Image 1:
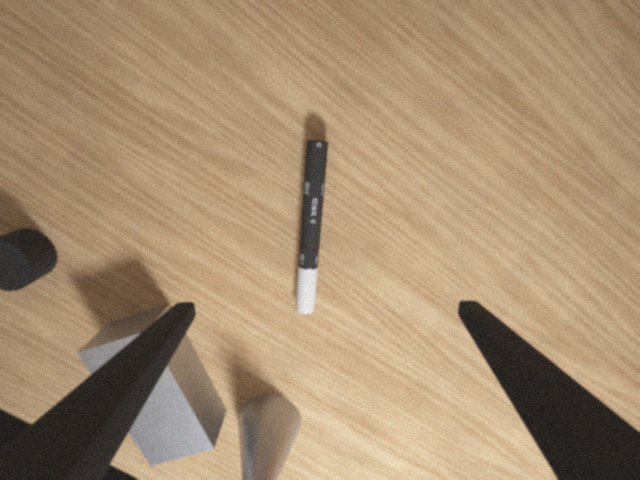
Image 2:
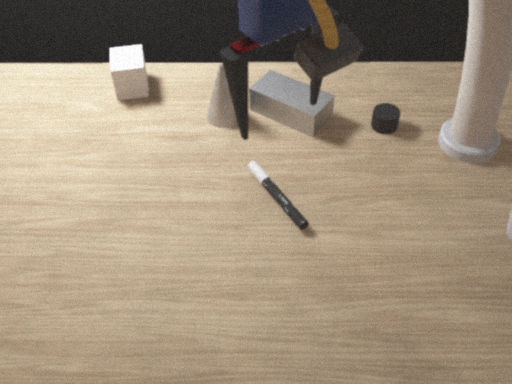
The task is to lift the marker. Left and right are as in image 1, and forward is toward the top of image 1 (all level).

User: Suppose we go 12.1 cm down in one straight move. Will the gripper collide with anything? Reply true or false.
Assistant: false
